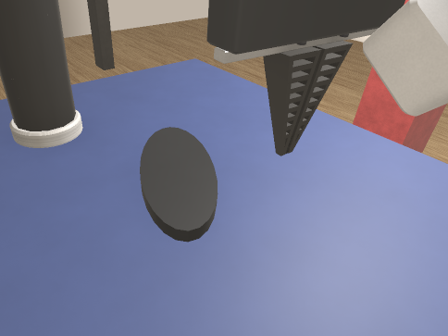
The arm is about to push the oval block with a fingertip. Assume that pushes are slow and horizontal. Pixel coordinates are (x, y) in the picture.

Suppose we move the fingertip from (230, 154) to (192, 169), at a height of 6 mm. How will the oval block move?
It slides along with almost no turn.
